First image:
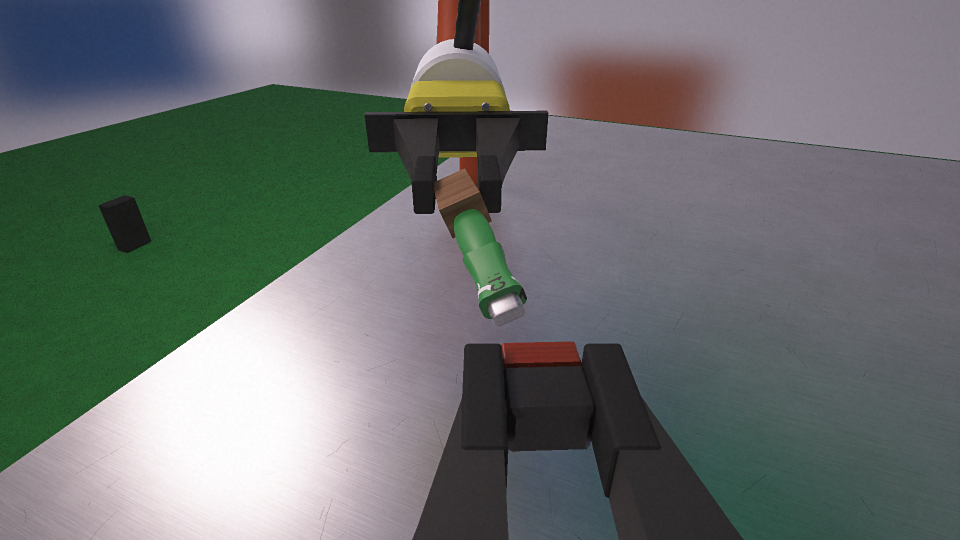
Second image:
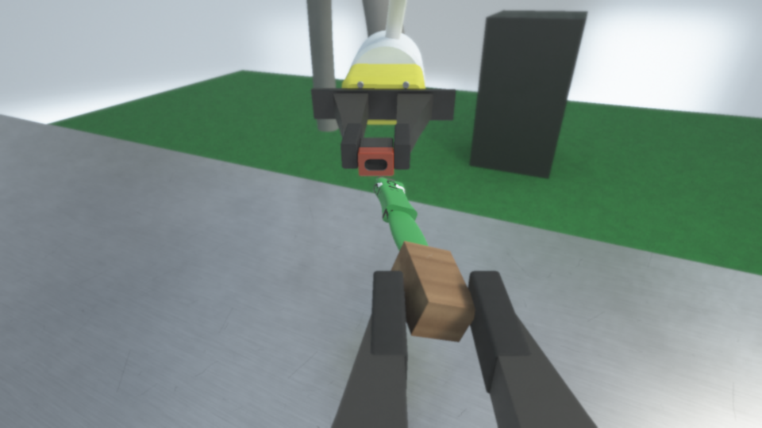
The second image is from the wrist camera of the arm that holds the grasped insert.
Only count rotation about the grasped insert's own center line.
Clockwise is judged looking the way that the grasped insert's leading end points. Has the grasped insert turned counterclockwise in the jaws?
No
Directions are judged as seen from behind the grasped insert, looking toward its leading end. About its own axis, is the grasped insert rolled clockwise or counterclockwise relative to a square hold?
Clockwise
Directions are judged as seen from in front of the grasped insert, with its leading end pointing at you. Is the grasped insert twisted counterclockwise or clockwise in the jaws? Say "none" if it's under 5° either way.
Counterclockwise
